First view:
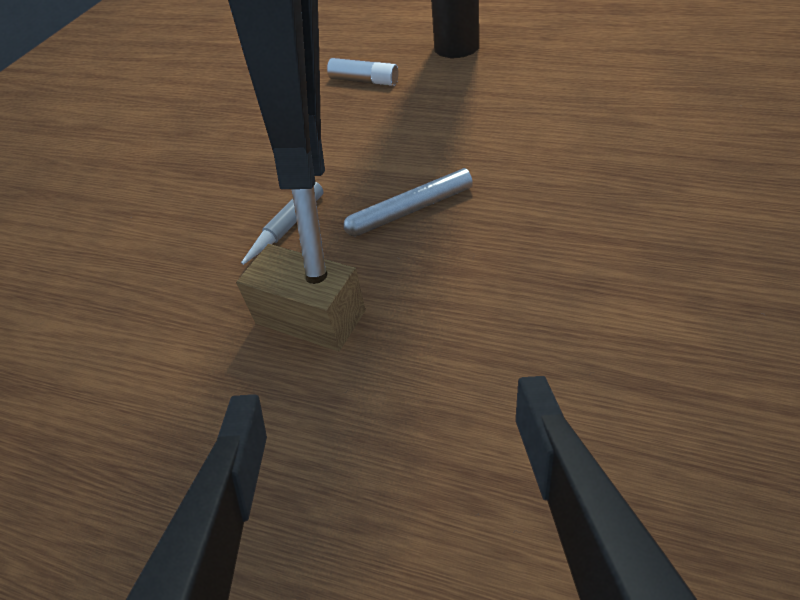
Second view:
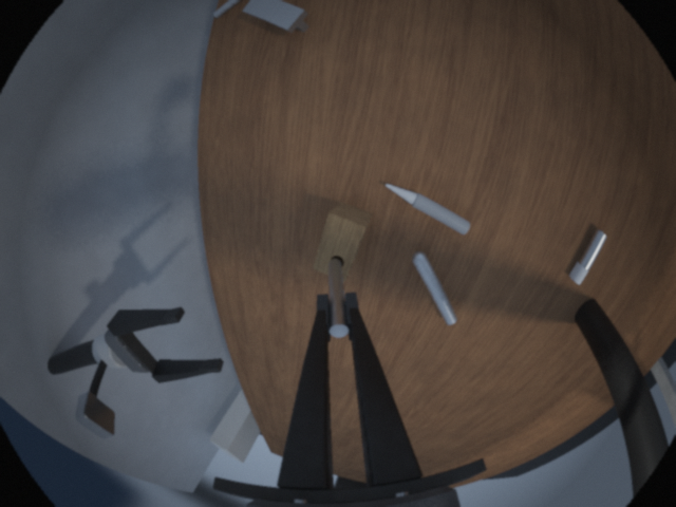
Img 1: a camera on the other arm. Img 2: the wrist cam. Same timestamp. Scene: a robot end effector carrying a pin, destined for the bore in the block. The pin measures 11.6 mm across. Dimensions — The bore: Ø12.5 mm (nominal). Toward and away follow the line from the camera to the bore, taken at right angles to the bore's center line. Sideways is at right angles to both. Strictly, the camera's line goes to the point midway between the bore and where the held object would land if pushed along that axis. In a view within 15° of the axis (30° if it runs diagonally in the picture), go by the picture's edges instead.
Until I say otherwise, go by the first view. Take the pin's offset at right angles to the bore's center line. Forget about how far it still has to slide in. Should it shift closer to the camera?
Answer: No

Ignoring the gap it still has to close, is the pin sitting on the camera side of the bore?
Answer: Yes

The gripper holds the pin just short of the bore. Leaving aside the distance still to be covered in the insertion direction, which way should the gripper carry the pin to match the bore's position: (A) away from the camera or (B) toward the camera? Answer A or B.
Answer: A

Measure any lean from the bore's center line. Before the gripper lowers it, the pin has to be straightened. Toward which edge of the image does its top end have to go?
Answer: Left

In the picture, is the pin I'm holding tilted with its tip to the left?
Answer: Yes

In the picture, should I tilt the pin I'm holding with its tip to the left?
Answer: No

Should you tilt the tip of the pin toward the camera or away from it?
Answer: away

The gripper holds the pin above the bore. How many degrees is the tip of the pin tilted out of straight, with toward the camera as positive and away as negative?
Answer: +17°
